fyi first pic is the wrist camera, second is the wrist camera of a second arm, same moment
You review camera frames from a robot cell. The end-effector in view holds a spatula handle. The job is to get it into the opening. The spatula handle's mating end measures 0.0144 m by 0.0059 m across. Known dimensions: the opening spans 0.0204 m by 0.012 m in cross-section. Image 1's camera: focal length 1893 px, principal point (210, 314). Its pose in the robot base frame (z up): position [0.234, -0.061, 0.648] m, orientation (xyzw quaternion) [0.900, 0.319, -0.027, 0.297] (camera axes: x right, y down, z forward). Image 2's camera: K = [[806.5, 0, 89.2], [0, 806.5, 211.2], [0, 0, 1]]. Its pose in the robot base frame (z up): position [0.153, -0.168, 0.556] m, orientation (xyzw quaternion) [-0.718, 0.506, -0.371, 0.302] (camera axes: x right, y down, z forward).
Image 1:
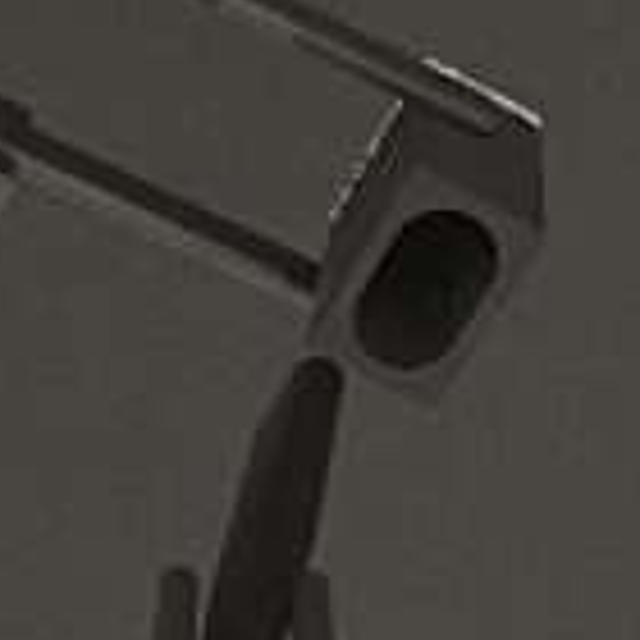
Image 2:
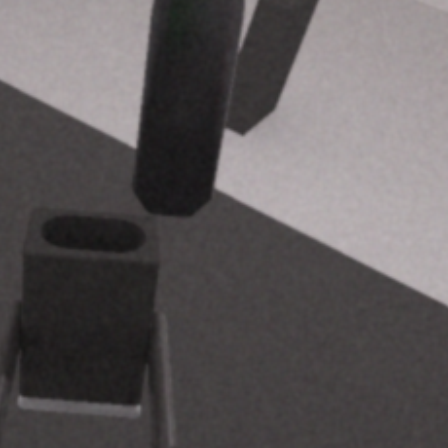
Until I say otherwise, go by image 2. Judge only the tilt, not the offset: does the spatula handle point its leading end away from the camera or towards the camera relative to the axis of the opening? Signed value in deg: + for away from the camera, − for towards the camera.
0.8

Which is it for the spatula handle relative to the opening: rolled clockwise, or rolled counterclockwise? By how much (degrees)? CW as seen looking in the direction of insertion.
0.0°

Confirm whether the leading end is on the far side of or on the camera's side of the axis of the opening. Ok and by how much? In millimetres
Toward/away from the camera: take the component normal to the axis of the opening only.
camera's side, 6.3 mm
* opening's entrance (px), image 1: (424, 290)
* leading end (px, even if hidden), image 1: (303, 396)
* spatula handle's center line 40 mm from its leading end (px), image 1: (255, 596)
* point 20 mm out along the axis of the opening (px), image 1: (417, 369)
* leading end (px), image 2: (169, 211)
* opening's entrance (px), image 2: (93, 233)
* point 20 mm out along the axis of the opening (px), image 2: (100, 139)
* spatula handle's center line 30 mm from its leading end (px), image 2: (192, 50)
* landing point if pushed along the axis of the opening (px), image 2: (162, 259)
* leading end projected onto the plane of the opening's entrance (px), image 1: (311, 354)
